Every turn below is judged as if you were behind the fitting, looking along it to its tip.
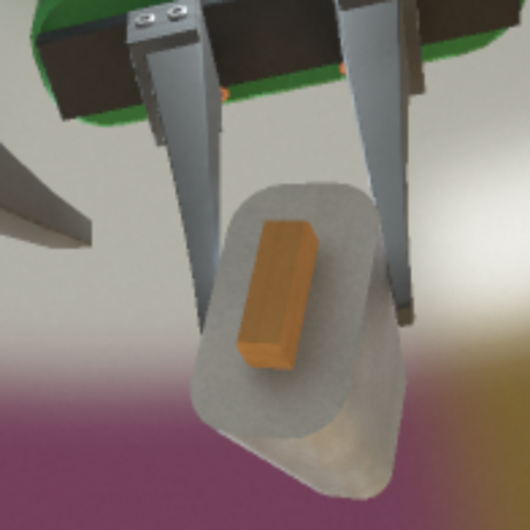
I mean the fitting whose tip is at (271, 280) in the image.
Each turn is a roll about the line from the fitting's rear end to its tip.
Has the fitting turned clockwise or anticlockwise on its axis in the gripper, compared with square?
anticlockwise
